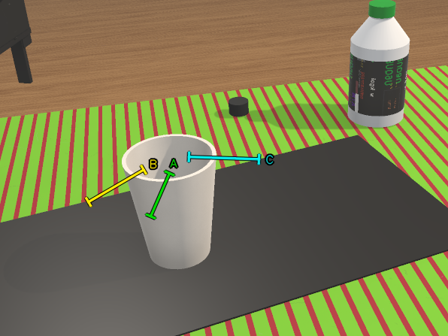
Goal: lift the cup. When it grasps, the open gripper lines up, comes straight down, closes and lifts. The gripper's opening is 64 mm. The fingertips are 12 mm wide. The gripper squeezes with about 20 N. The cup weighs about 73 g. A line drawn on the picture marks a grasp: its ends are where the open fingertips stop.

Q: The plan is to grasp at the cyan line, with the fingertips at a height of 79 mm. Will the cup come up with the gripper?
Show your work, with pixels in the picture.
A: Open fingertips: [188, 156] and [258, 159]
Way in: a finger hits the cup at [187, 135].
Answer: No
